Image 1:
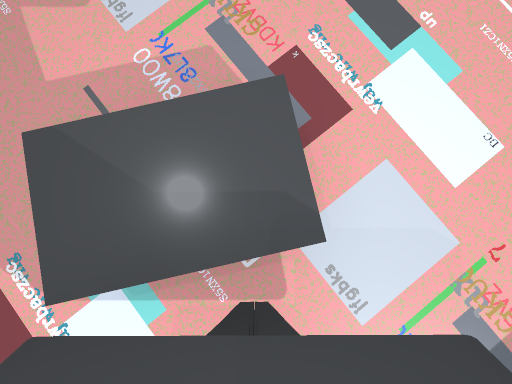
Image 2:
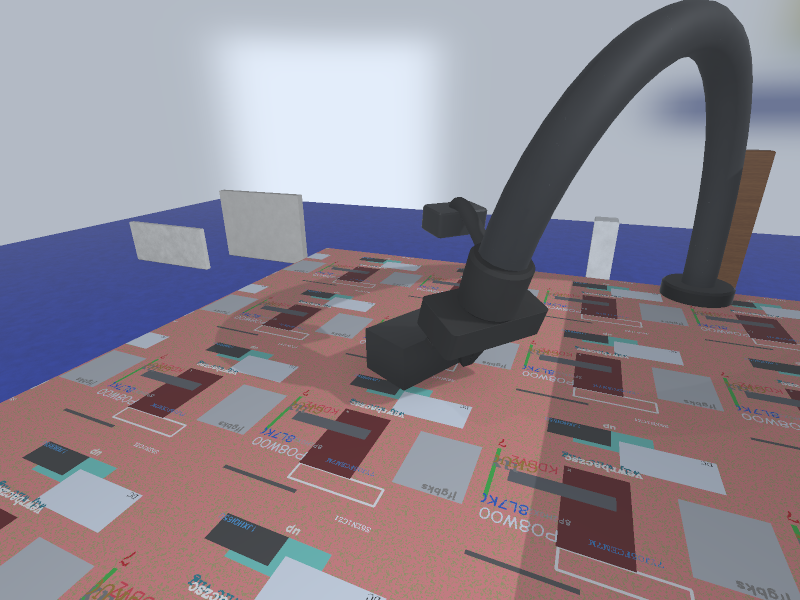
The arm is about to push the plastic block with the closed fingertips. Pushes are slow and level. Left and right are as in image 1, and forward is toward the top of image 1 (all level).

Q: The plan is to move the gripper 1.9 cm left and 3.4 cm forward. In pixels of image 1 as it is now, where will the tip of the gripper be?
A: (208, 224)

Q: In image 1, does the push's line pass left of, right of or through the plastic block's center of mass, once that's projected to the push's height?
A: Through it

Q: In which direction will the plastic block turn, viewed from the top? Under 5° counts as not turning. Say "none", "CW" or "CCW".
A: none
